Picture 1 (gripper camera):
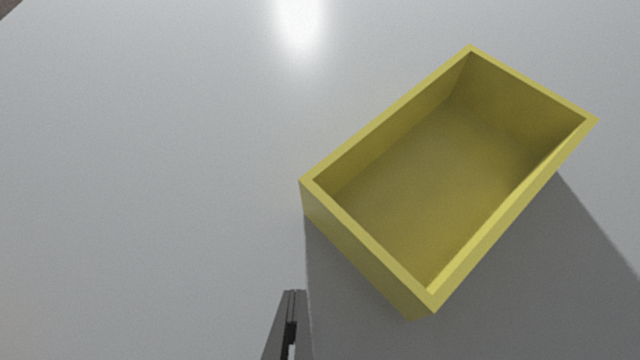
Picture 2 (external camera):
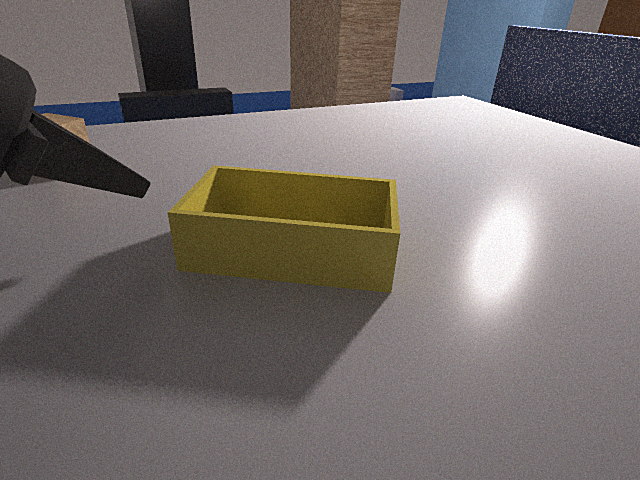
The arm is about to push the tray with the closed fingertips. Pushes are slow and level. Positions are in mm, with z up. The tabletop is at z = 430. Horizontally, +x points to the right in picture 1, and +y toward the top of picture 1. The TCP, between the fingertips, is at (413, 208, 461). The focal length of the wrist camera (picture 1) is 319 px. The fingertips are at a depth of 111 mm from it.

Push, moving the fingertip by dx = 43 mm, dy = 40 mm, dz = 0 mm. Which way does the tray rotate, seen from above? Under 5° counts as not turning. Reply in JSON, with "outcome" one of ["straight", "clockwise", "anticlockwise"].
{"outcome": "straight"}
